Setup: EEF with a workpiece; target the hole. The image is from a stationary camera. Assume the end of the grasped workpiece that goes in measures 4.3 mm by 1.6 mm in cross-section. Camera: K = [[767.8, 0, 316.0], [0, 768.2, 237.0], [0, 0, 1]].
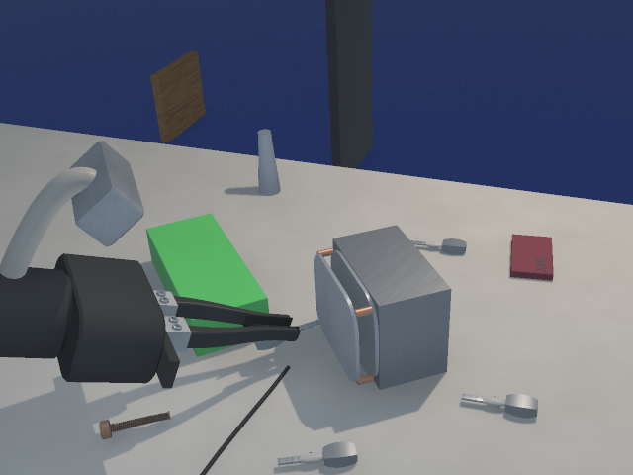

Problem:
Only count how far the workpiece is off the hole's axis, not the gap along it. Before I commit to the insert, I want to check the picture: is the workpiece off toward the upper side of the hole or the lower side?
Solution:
It's off toward the upper side in the picture.
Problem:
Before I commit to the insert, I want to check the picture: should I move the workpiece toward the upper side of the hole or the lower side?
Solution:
Move it toward the lower side in the picture.
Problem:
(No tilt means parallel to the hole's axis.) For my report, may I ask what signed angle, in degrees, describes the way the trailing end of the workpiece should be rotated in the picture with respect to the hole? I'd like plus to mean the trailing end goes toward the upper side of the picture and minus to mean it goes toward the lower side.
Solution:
+5°
